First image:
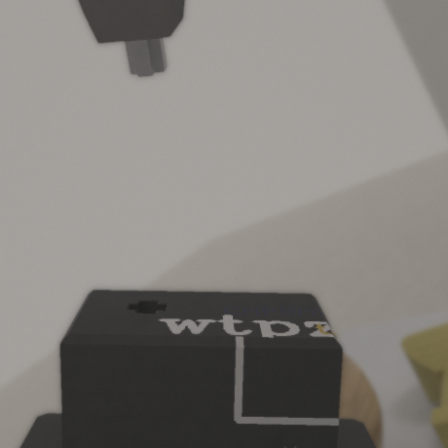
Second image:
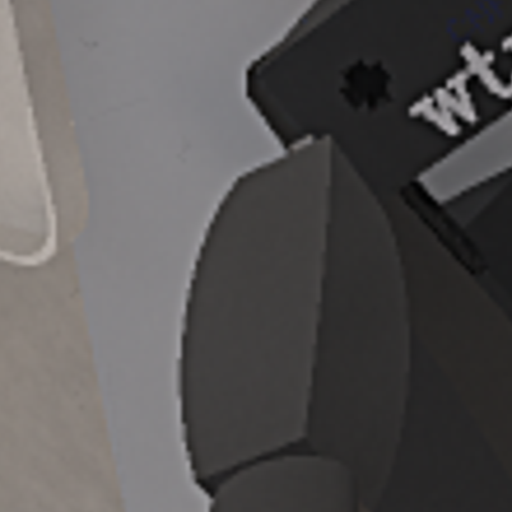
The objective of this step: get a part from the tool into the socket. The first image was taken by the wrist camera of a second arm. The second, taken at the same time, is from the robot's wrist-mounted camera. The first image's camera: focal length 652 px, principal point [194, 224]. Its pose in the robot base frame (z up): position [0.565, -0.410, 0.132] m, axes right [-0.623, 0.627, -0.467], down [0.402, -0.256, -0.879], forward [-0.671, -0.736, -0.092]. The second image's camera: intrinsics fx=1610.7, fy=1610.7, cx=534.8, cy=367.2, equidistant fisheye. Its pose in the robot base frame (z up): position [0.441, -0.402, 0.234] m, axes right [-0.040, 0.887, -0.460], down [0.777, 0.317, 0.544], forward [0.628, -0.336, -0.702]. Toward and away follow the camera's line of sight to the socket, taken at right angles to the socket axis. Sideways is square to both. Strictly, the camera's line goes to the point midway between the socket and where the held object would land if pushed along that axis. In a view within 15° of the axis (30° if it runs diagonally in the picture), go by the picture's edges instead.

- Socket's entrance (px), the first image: [147, 306]
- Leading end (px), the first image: [149, 71]
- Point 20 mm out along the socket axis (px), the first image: [146, 147]
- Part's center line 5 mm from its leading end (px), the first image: [142, 29]
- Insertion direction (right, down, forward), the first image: [-0.01, 0.98, 0.21]
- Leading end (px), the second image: [315, 157]
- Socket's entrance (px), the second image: [367, 85]
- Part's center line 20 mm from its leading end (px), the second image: [299, 321]
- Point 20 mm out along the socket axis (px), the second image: [337, 140]
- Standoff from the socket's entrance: 28.9 mm
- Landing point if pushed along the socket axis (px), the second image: [361, 75]
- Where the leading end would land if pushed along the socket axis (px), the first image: [149, 303]
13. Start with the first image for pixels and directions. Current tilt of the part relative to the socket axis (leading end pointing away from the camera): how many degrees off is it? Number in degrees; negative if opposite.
18
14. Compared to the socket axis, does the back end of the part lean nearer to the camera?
Yes
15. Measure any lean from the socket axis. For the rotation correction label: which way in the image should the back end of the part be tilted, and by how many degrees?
Right, 9°
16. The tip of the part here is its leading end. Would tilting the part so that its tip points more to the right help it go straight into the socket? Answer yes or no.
no
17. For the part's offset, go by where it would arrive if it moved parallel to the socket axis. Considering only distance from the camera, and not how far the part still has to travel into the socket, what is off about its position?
It is too far from the camera
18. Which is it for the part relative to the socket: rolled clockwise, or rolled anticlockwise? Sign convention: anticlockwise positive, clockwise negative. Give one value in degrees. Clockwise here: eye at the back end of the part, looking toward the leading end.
-10
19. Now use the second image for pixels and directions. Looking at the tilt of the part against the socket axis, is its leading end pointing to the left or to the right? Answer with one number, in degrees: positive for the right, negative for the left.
-13
